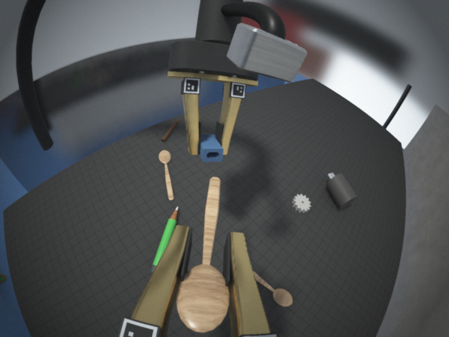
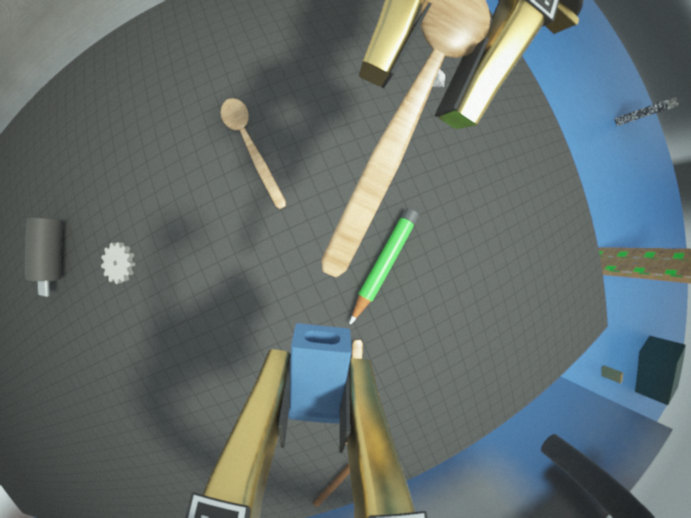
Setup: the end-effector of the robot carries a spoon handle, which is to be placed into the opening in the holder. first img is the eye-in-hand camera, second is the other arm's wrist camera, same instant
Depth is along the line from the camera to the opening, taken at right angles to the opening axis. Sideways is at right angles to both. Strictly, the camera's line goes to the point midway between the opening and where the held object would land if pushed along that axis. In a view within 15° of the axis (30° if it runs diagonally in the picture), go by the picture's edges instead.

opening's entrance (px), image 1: [213, 155]
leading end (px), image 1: [215, 178]
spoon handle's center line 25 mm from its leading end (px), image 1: [213, 193]
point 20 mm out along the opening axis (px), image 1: [218, 164]
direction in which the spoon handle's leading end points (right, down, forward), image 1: [0.03, -0.50, 0.87]
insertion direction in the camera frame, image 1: [-0.28, -0.49, 0.83]
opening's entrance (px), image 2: [322, 337]
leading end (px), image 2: [329, 273]
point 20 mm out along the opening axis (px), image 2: [327, 290]
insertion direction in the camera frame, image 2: [-0.13, 0.92, 0.36]
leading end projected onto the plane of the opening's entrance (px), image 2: [324, 314]
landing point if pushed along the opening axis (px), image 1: [211, 168]

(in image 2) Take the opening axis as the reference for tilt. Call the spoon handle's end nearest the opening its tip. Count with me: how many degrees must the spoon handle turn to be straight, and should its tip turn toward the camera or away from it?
2 degrees, away from the camera.

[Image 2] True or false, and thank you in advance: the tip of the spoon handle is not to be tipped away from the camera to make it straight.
False

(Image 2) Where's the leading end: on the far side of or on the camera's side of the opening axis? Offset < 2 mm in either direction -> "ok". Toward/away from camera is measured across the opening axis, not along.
far side

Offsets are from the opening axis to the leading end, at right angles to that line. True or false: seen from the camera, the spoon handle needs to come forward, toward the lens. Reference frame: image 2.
True

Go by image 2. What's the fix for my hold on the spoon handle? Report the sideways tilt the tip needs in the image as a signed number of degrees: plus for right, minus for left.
18°

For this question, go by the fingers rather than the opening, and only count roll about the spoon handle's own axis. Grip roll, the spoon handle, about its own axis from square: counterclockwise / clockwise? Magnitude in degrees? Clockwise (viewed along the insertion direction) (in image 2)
0°

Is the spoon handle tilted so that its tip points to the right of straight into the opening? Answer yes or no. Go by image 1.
yes

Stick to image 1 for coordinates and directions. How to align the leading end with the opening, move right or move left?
right
